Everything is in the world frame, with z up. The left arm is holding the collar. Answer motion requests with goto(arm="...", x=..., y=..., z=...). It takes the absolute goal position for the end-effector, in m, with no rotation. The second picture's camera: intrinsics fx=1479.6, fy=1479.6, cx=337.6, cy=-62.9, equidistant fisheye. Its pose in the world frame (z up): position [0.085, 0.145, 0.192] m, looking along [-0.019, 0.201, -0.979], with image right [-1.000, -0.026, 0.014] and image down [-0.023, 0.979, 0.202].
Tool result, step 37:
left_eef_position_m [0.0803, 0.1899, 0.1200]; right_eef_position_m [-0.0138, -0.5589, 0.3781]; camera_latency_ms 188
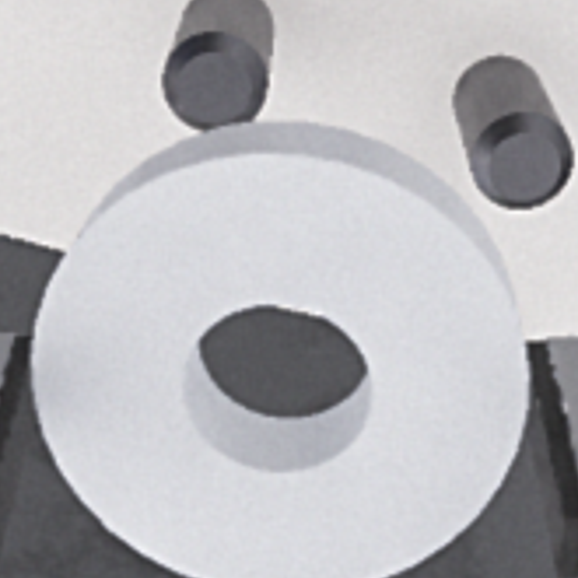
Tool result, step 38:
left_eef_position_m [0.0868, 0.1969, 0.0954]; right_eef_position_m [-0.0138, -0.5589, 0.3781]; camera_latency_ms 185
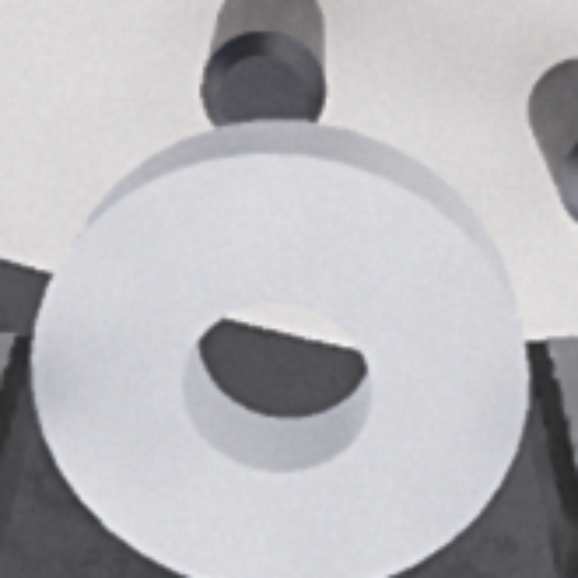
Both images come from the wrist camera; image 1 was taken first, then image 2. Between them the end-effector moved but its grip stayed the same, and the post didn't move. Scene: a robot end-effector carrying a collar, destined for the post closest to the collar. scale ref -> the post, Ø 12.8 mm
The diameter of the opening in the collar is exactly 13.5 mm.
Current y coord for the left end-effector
0.1969
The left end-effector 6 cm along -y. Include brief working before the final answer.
Now at [0.0868, 0.1969, 0.0954]
Move by [0.0000, -0.0600, 0.0000]
x: 0.0868 + 0.0000 = 0.0868
y: 0.1969 - 0.0600 = 0.1369
z: 0.0954 + 0.0000 = 0.0954
Answer: goto(arm="left", x=0.0868, y=0.1369, z=0.0954)
